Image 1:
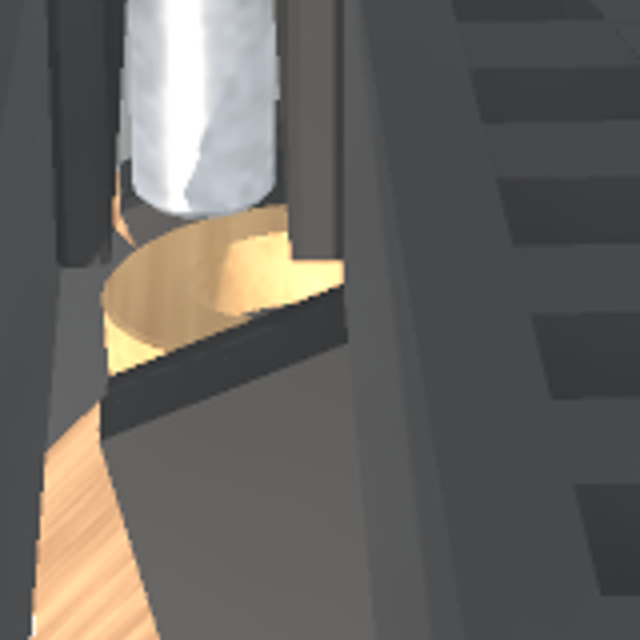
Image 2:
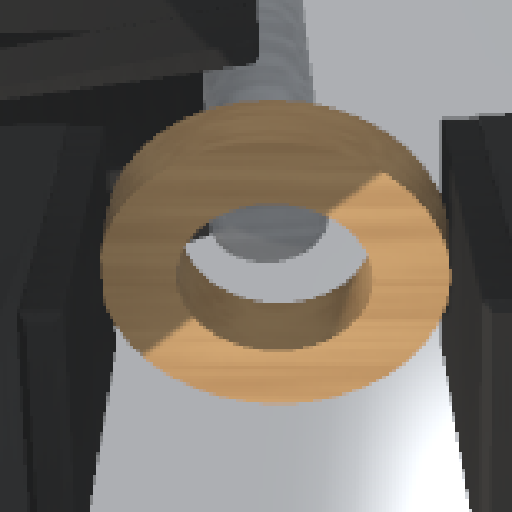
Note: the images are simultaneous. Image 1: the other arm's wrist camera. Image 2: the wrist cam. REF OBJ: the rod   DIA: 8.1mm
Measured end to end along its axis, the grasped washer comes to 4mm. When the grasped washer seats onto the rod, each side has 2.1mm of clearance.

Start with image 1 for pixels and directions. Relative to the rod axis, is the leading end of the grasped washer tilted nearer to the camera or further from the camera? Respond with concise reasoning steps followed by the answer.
Leading end at (291, 272)
10 mm back along its center line: (306, 441)
If it were straight, that would be at (293, 433)
The difference has a component of 9.4 px nearer to the camera
At about 9.72 px/mm, that's 9.4 / 9.72 = 1.0 mm
Its back end leans asin(1.0 / 10) = 6° that way, so its leading end points further from the camera
Answer: Further
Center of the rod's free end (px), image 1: (204, 191)
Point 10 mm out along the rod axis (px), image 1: (207, 354)
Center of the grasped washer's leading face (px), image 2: (277, 232)
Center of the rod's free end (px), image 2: (270, 228)
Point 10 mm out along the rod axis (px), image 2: (280, 341)
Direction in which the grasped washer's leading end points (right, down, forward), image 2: [0.01, -0.54, 0.84]
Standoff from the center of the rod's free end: 5.2 mm
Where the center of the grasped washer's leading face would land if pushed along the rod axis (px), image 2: (271, 175)
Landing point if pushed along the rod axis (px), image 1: (290, 187)
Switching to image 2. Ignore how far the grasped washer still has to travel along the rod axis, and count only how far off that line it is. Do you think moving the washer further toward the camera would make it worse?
Yes
